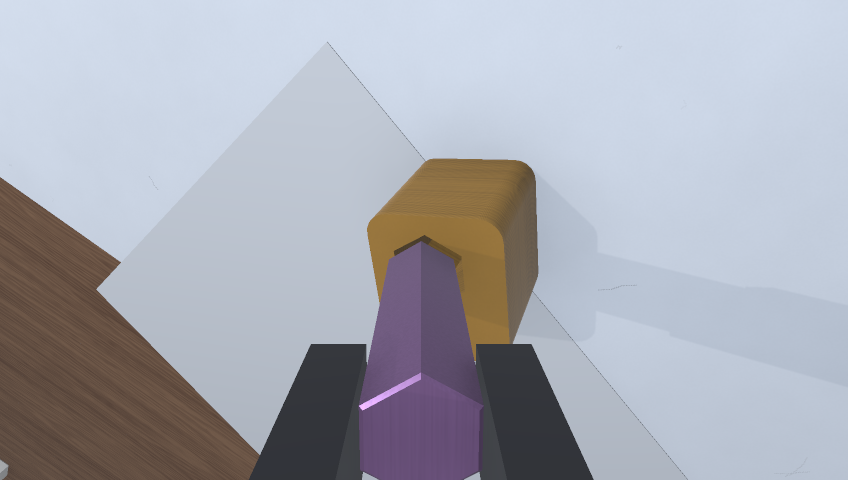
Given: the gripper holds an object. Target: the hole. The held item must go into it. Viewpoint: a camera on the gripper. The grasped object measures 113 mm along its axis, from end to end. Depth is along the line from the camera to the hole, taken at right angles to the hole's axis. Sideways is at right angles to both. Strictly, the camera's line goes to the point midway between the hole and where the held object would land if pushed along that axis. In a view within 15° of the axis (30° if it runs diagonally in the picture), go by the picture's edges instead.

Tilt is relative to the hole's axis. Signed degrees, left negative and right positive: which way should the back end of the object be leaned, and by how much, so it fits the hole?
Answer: -8.8°
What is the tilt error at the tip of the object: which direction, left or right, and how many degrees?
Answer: Left, 8.8°
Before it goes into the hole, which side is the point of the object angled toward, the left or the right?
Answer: It's angled toward the left.
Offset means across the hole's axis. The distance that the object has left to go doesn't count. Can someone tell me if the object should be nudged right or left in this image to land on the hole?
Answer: It should be nudged right.
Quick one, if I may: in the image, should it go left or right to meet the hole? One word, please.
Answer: right
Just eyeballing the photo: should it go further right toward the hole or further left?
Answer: It should go further right.
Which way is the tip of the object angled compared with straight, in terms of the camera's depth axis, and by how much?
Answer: Away from the camera, 25.2°
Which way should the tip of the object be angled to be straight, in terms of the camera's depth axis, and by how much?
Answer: Toward the camera, 25.2°
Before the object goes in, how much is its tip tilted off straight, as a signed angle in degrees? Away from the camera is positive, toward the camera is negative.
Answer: +25.2°
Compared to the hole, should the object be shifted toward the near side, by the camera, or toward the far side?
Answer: Toward the far side, 1 mm.
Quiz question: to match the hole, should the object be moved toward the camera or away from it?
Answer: Away from it
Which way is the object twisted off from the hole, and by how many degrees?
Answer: Clockwise, 3.9°
